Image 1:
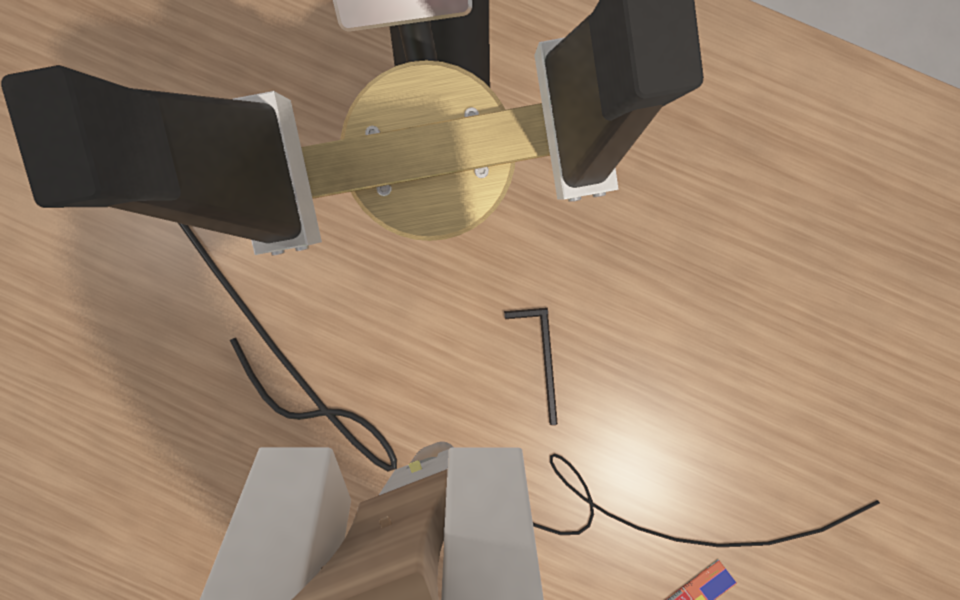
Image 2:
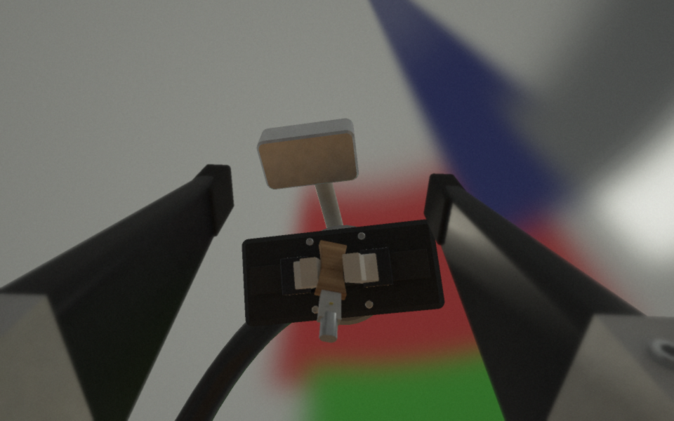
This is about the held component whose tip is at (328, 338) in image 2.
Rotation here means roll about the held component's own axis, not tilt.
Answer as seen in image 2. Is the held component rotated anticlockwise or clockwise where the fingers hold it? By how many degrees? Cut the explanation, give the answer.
clockwise, 21.3 degrees
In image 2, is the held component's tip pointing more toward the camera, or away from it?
toward
